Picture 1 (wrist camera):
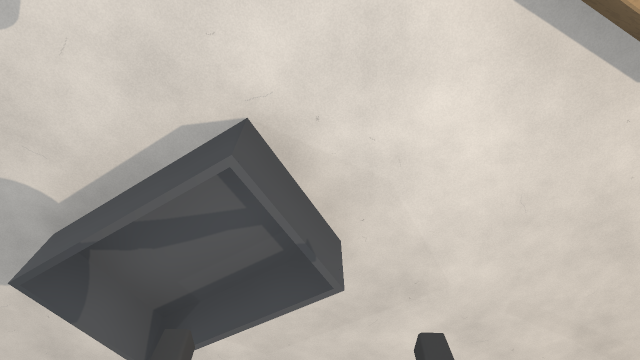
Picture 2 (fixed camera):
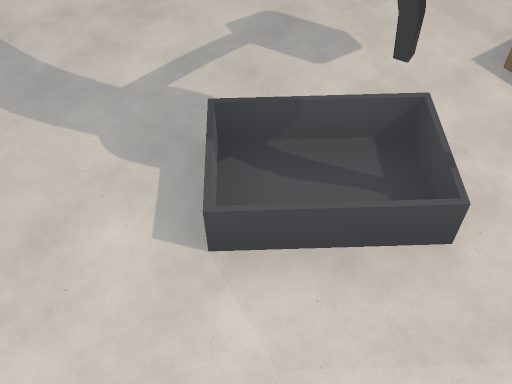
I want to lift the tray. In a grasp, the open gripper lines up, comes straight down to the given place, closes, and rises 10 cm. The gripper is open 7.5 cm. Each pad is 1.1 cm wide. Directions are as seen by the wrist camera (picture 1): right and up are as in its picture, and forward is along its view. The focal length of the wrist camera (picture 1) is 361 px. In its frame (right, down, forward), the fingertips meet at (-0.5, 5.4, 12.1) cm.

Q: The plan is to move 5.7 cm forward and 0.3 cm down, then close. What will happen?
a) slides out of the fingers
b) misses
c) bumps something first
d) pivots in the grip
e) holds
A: b
